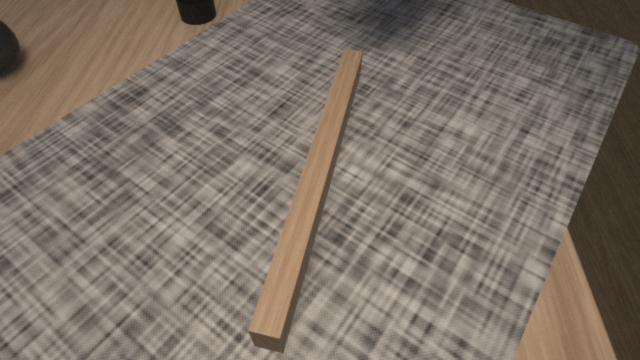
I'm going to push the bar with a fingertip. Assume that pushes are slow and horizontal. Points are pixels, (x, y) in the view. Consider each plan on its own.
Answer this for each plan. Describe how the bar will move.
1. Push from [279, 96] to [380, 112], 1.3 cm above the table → It slides, and turns clockwise by about 25° (seen from above).
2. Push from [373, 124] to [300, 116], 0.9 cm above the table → It slides, and turns counterclockwise by about 25° (seen from above).
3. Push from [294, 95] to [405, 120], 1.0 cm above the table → It slides, and turns clockwise by about 30° (seen from above).
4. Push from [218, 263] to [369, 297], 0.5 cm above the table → It slides, and turns counterclockwise by about 30° (seen from above).
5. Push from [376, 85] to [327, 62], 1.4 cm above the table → It slides, and turns counterclockwise by about 15° (seen from above).
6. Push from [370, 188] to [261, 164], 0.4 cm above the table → It slides, and turns clockwise by about 30° (seen from above).
